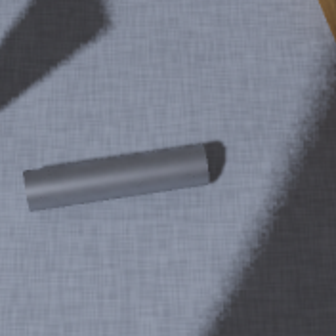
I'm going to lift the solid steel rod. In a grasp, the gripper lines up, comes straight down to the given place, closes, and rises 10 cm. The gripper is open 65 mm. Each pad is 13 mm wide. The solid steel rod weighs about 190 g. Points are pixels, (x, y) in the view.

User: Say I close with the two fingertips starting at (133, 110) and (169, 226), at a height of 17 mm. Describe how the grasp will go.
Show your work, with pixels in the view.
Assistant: Way in: clear.
The fingers overlap it by 2 mm from their tips.
They meet a corner or a slope.
That's too steep for friction to hold.
Answer: It slips out of the fingers as they lift.
